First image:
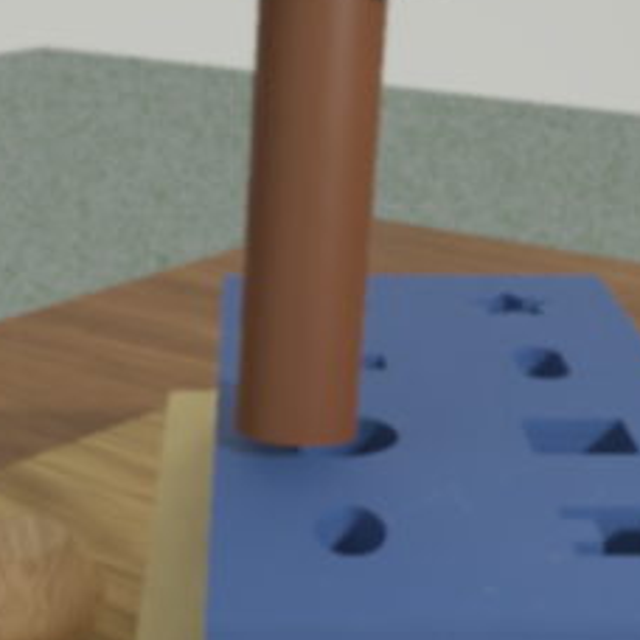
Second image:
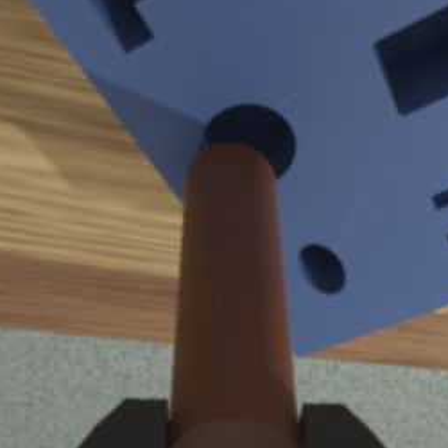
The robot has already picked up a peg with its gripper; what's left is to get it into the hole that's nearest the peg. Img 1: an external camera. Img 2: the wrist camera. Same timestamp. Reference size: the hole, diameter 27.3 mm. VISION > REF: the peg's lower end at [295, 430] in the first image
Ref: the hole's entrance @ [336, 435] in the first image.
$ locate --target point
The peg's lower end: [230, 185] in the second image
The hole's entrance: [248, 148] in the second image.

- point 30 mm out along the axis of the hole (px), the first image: [339, 302]
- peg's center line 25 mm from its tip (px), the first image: [302, 315]
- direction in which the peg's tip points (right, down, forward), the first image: [-0.05, 0.96, 0.27]
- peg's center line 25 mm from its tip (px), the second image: [231, 234]
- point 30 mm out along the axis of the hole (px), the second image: [250, 216]
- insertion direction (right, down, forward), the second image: [-0.04, -0.80, 0.60]
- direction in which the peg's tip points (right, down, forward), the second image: [-0.04, -0.73, 0.68]
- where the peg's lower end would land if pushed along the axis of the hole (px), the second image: [230, 178]
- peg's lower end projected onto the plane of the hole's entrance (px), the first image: [295, 445]
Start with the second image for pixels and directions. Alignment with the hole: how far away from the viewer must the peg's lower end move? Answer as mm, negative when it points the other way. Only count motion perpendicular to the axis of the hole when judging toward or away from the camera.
-9.9
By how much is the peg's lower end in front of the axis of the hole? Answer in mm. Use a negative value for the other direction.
-9.9
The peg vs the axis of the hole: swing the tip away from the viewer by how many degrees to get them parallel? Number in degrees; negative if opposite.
-6
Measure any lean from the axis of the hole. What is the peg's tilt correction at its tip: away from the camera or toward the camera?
The tip needs 6° toward the camera.
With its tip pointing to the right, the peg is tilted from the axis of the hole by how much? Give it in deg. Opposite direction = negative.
0
